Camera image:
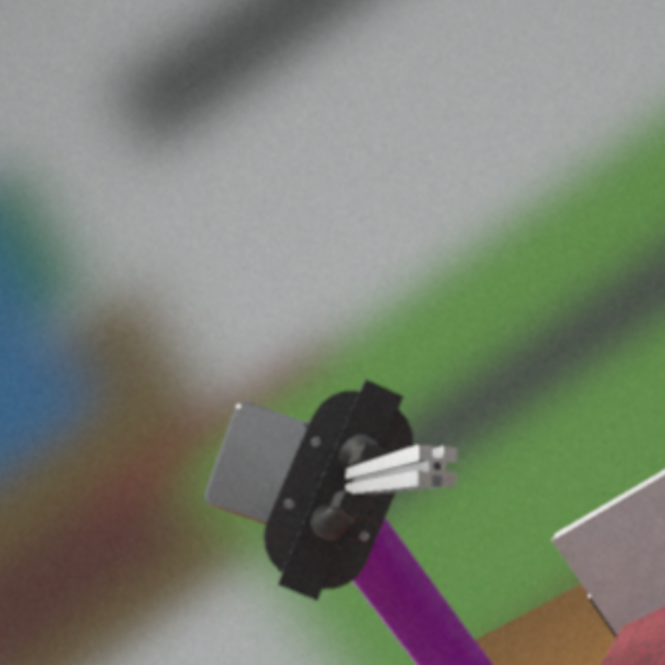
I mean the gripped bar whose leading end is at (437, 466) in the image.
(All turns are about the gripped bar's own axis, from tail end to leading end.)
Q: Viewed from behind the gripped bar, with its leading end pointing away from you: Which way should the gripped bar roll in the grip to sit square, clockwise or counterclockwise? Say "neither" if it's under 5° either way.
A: Counterclockwise
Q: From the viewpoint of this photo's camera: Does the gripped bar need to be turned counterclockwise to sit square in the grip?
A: No
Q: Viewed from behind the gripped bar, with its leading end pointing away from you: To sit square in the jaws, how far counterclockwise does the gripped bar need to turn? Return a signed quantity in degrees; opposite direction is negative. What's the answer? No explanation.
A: +21.7
